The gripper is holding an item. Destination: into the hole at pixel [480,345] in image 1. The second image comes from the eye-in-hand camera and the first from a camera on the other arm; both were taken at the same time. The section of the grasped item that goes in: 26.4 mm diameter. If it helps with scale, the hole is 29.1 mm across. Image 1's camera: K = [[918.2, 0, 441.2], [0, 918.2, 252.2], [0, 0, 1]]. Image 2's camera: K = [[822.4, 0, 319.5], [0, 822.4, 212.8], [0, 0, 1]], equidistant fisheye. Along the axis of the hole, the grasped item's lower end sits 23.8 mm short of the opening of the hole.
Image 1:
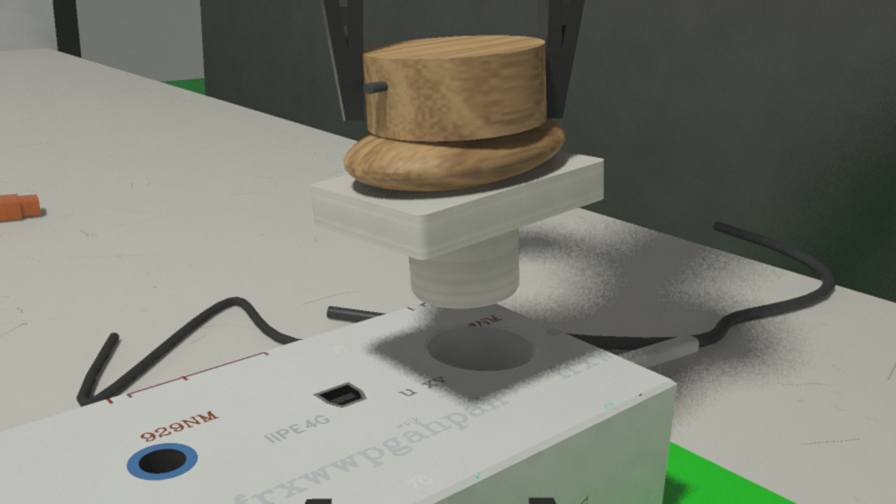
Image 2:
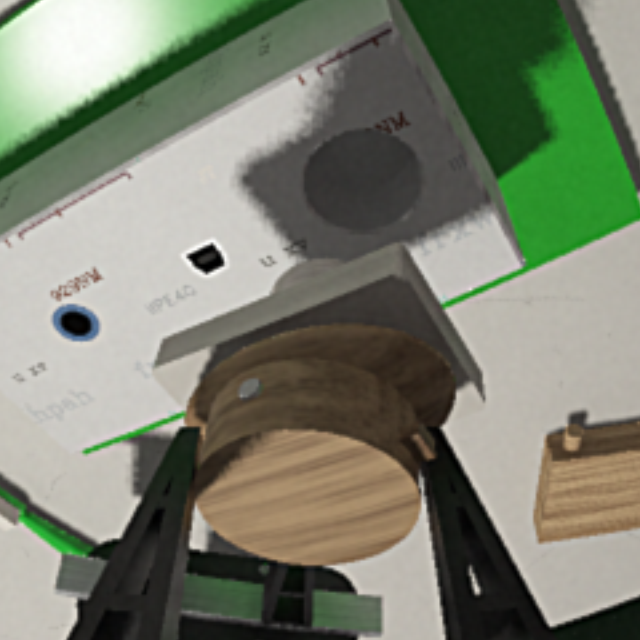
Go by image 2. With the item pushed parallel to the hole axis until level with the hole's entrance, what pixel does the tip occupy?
[325, 240]

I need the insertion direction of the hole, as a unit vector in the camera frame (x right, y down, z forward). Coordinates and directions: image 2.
[-0.01, -0.56, 0.83]

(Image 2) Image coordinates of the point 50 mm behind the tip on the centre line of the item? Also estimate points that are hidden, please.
[309, 471]

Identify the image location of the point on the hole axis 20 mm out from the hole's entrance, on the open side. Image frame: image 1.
[484, 276]

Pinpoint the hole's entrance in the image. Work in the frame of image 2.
[363, 183]

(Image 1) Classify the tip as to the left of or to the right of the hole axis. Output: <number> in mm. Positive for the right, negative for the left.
-5

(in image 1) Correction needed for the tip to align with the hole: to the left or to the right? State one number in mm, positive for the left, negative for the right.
-5

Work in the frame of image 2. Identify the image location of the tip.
[327, 301]

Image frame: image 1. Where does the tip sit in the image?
[465, 288]

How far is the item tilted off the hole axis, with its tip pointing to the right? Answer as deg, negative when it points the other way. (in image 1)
5

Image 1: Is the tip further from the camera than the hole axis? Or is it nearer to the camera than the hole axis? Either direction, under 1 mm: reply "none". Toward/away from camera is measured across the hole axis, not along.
Nearer

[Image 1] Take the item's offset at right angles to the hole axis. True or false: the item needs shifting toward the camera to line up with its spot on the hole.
False

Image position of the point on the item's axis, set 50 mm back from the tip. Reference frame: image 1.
[454, 81]

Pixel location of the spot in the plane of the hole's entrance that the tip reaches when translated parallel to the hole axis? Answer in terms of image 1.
[462, 376]

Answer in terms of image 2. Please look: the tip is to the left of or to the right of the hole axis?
Left

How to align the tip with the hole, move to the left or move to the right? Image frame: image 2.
Right
